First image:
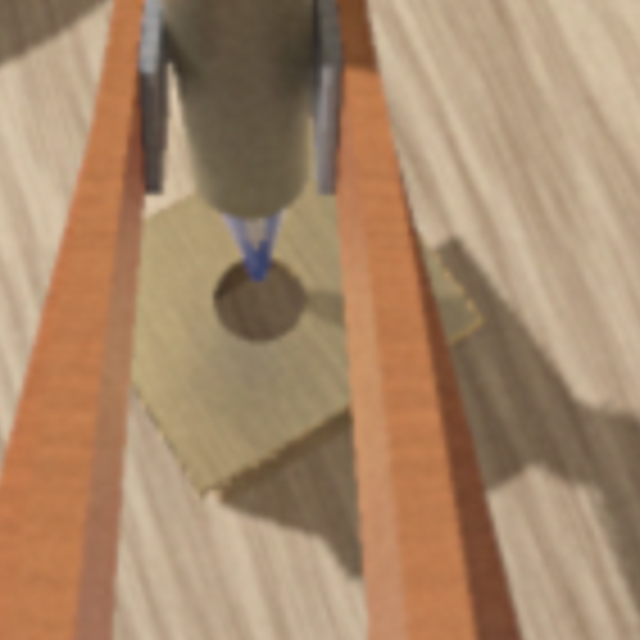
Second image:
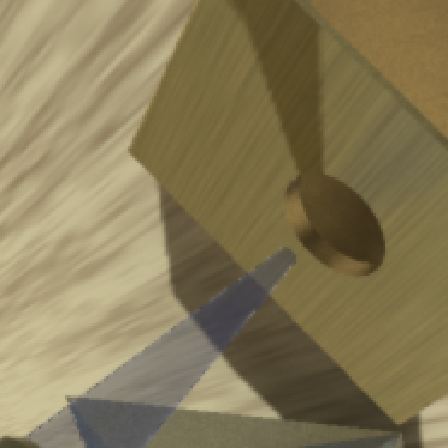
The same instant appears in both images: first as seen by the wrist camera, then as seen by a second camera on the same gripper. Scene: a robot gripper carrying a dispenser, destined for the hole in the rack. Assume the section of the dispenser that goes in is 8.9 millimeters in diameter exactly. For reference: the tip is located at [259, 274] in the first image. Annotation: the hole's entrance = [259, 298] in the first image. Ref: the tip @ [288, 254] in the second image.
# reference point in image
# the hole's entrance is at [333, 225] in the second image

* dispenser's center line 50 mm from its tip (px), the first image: [242, 66]
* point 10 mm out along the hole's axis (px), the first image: [260, 271]
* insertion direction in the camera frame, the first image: [0.00, 0.52, 0.86]
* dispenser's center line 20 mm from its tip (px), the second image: [130, 404]
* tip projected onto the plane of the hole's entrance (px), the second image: [320, 226]
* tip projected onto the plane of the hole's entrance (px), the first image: [258, 285]

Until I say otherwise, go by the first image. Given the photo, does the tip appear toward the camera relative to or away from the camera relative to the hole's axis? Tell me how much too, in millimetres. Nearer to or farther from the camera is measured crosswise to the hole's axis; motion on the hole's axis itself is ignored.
away, 1.7 mm

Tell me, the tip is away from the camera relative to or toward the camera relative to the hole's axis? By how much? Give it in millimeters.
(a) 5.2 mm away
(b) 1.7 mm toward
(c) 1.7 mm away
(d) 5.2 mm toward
c

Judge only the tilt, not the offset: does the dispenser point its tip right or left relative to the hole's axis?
right

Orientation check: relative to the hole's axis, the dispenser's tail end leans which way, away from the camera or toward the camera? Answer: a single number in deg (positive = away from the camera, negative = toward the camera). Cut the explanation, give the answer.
1
